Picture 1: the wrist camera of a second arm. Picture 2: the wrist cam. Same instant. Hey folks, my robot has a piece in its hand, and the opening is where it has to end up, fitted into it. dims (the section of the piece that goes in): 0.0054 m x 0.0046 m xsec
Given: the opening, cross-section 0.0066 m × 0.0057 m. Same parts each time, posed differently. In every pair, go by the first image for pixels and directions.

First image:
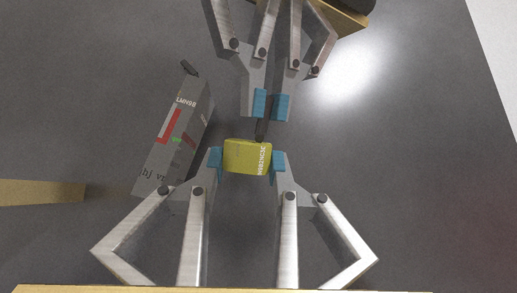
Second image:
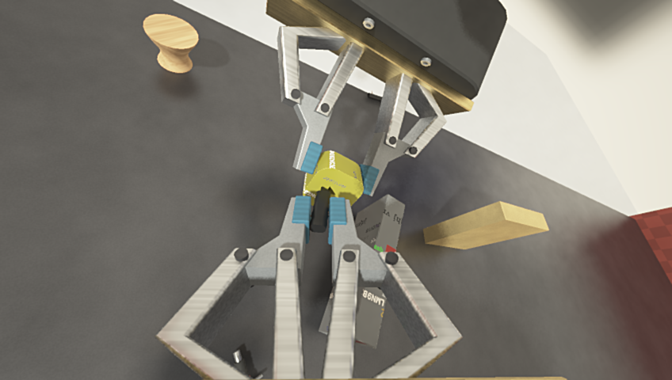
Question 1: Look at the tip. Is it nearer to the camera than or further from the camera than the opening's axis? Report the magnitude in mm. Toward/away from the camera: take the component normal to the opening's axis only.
nearer, 1 mm
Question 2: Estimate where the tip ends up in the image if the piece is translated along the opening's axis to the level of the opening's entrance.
[258, 143]

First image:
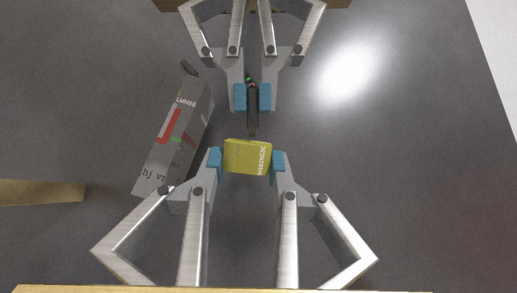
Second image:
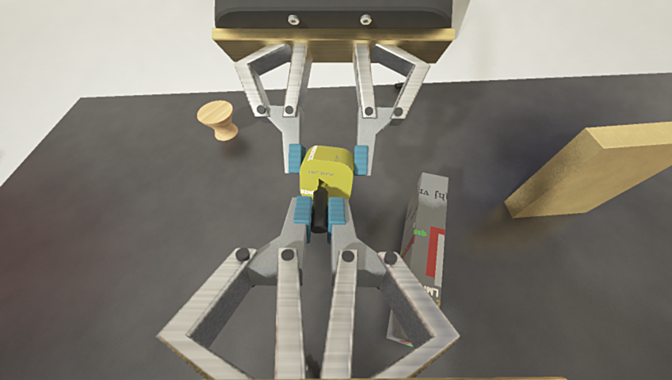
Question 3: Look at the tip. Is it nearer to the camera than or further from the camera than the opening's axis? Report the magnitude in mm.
0 mm
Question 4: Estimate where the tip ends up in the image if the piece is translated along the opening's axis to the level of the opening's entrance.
[252, 142]

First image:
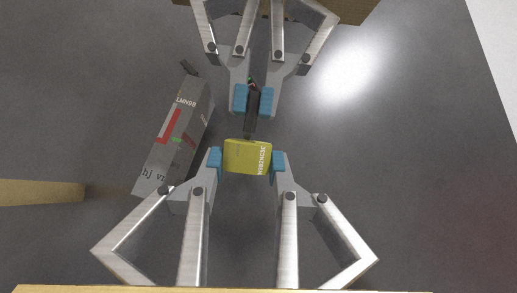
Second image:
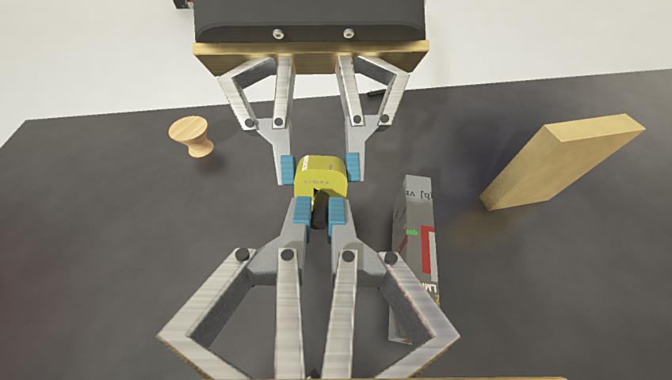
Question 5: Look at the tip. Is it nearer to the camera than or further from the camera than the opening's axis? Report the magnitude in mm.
nearer, 1 mm
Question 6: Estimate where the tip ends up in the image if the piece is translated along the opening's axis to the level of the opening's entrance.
[247, 141]

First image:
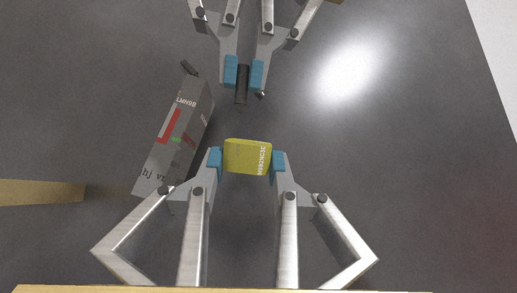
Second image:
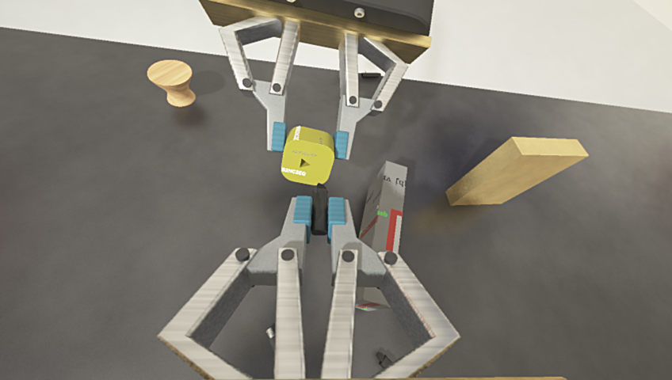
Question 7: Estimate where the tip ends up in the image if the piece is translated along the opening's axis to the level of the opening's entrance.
[236, 140]

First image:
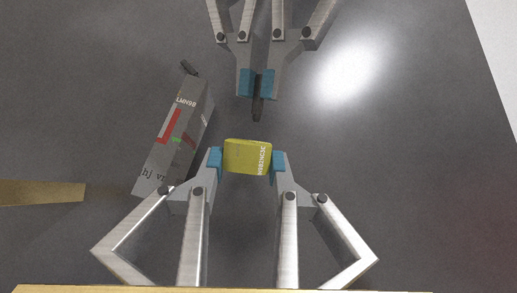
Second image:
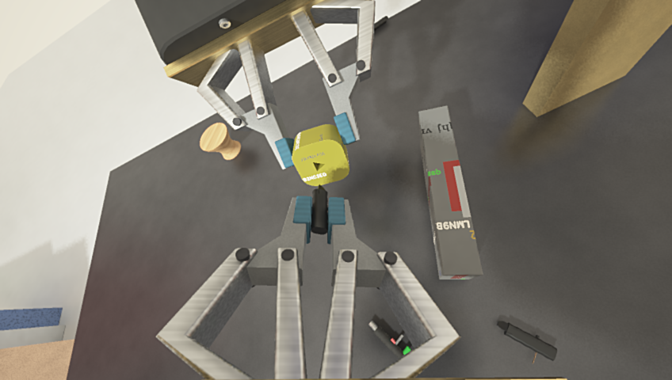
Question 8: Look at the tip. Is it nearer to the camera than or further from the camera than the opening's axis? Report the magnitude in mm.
further, 4 mm
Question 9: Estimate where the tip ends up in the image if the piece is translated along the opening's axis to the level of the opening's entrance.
[253, 141]

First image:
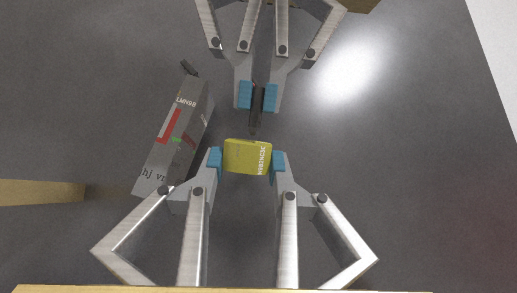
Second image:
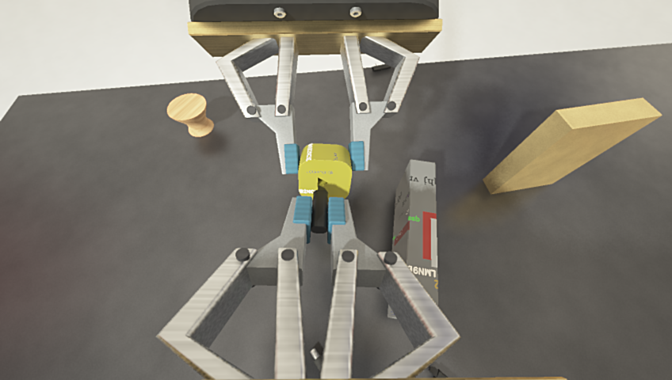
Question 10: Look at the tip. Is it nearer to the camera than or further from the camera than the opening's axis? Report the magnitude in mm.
0 mm
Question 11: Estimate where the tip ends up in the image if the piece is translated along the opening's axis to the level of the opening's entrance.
[252, 142]
